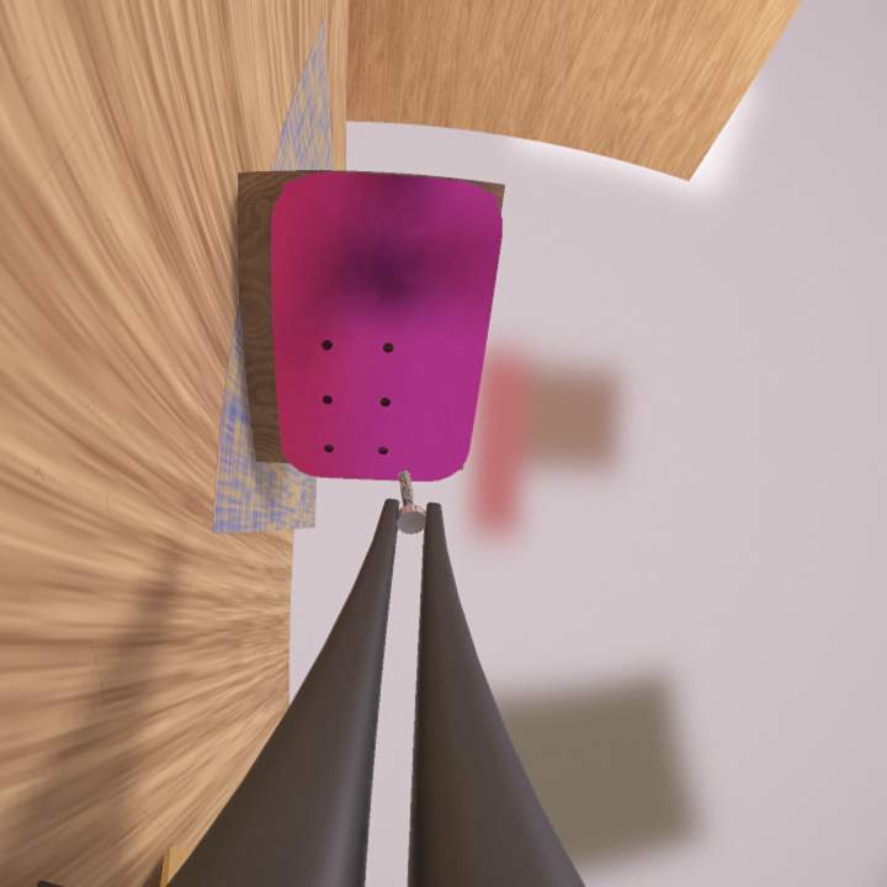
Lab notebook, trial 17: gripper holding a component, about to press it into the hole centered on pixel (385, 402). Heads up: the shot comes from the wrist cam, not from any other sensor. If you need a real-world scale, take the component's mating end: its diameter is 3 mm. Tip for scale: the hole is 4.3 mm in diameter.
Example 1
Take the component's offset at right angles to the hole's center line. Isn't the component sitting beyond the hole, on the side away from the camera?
No
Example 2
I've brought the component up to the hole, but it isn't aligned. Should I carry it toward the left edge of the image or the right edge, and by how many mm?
The left edge, 6.1 mm
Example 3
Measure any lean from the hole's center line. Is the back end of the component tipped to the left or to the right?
right
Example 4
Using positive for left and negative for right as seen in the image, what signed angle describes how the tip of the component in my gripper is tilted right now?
4.4°
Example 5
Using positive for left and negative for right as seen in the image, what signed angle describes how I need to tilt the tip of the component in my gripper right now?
-4.4°
